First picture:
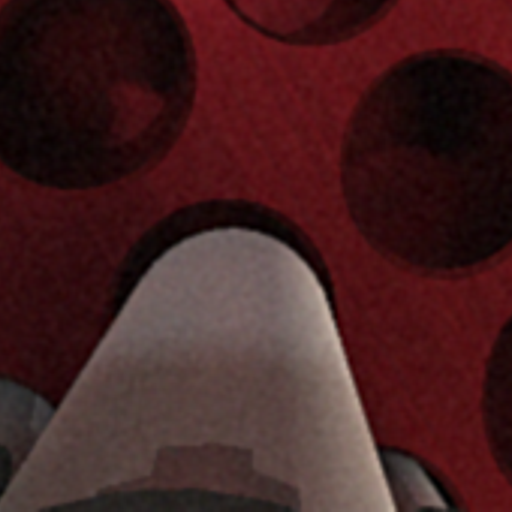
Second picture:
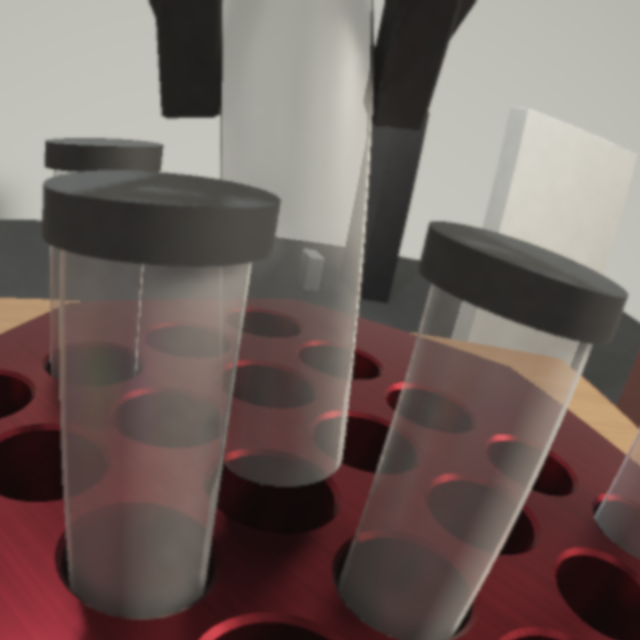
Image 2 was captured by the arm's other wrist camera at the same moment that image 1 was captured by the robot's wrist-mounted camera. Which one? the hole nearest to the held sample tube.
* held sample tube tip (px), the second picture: [280, 455]

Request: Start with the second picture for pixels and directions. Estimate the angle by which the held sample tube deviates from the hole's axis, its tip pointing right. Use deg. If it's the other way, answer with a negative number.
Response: 7

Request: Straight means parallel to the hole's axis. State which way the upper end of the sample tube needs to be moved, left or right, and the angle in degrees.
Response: Right, 7 degrees
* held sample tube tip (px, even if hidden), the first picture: [227, 339]
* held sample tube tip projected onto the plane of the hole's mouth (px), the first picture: [222, 322]
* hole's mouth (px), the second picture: [273, 487]
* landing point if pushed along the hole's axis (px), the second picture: [273, 487]
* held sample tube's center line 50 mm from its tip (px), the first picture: [211, 465]

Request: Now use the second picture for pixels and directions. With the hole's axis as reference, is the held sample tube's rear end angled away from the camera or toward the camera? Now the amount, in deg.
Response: away, 1°

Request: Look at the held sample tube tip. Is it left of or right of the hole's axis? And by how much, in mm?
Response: right, 0.1 mm
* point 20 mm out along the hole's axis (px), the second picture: [290, 407]
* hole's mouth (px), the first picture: [221, 322]
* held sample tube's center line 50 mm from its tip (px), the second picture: [292, 212]

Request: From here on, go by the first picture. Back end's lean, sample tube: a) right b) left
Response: b

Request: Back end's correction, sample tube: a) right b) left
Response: a
